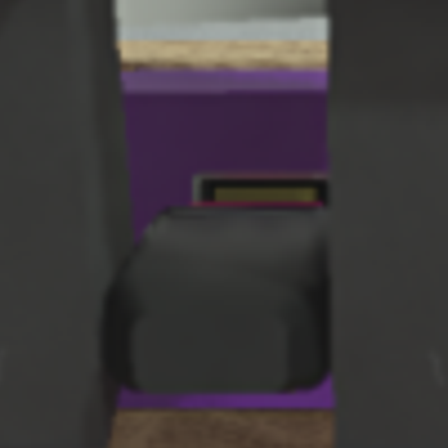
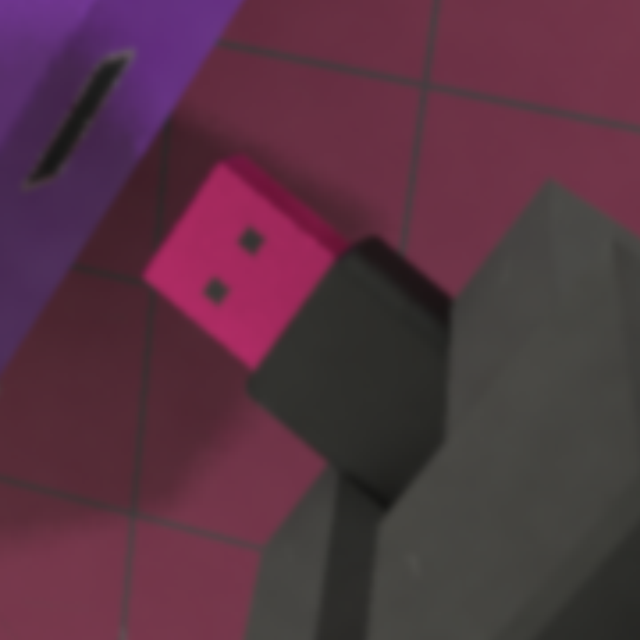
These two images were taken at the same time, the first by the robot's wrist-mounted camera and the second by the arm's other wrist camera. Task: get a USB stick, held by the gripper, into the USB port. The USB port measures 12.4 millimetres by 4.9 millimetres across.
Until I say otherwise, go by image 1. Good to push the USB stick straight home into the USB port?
Yes. It's lined up and straight, so slide it straight in.
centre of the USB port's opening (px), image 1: (264, 205)
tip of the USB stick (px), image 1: (256, 228)
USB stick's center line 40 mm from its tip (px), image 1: (216, 336)
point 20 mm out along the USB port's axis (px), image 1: (249, 246)
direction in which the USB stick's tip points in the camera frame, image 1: [0.00, -0.21, 0.98]
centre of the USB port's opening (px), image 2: (77, 120)
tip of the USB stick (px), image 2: (190, 213)
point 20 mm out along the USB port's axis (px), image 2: (270, 280)
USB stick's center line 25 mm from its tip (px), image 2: (432, 415)
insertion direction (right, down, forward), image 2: [-0.77, -0.64, 0.03]
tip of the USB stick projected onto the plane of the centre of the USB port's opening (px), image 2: (77, 120)
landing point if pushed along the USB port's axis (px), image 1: (264, 205)
